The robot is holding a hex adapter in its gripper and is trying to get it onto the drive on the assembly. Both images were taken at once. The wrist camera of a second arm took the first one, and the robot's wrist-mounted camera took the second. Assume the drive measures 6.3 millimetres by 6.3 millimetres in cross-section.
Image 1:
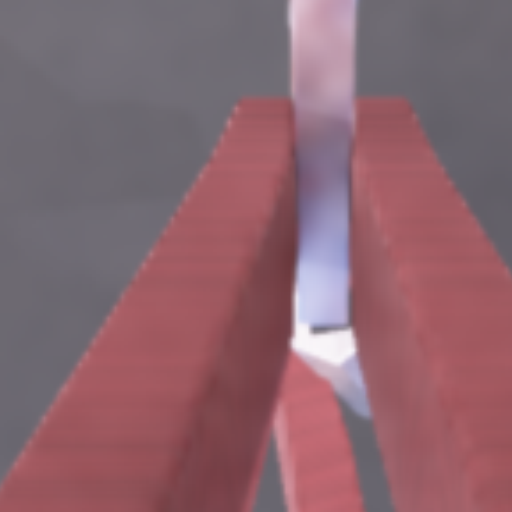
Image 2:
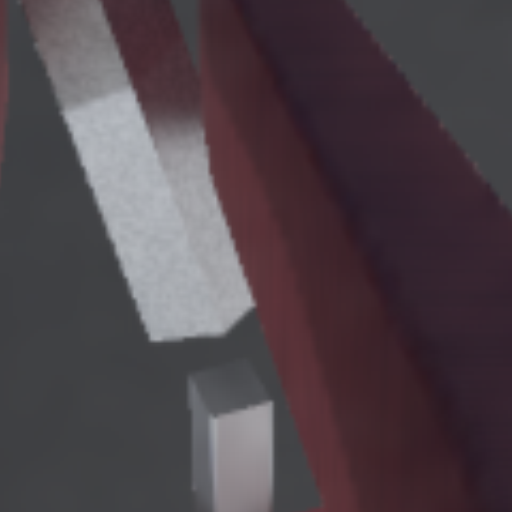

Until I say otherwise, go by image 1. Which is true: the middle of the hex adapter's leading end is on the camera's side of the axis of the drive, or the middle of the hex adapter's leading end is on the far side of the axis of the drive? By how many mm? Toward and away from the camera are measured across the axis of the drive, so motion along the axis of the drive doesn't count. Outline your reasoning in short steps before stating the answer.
Image 1: leading end at (331, 307), drive at (323, 302)
Image 2: leading end at (203, 296), drive at (229, 387)
Let g be the gap along the axis, d the offset away from image 1's camera, and s the offset to the right in image 1
s ≈ 1.1 mm
In image 1 it looks 0.7 mm out along the axis: 0.48 g - 0.88 d + 0.01 s = 0.7
In image 2 it looks 8.4 mm out along the axis: 0.73 g + 0.63 d - 0.25 s = 8.4
Solving: g = 8.5 mm, d = 3.9 mm
So: far side, 3.9 mm
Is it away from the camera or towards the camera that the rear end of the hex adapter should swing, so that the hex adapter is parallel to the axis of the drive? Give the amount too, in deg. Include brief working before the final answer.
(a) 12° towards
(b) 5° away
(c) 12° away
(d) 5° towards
Leading end at (331, 307)
10 mm back along its center line: (348, 327)
If it were straight, that would be at (331, 342)
The difference has a component of 13.5 px away from the camera
At about 6.51 px/mm, that's 13.5 / 6.51 = 2.1 mm
Its rear end leans asin(2.1 / 10) = 12° that way, so its leading end points towards the camera
So: a
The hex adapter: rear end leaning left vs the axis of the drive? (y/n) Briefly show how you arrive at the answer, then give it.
Leading end at (331, 307)
10 mm back along its center line: (348, 327)
If it were straight, that would be at (331, 342)
The difference has a component of 16.8 px right
At about 7.06 px/mm, that's 16.8 / 7.06 = 2.4 mm
Its rear end leans asin(2.4 / 10) = 14° that way, so its leading end points left
So: no
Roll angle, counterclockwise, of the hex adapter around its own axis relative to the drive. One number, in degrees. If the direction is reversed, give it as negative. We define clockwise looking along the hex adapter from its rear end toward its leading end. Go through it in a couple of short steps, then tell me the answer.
Across its leading end, its midline runs from (285, 315) to (378, 299)
Matched to the drive, that would run from (285, 312) to (378, 303)
So it's rolled about 5° clockwise
So: -5
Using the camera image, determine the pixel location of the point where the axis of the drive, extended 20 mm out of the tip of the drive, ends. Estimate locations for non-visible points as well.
(323, 373)
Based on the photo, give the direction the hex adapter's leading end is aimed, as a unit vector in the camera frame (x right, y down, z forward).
[-0.24, -0.50, -0.83]
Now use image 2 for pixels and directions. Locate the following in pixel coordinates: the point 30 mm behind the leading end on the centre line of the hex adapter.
(105, 31)
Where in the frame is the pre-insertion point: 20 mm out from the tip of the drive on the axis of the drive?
(227, 220)
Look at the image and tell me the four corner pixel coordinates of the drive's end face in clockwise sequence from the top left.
(188, 374), (246, 358), (272, 401), (212, 418)
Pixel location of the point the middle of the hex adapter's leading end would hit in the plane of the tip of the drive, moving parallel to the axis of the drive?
(205, 364)
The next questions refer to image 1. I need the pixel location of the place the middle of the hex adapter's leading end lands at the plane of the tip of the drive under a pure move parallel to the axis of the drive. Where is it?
(331, 275)
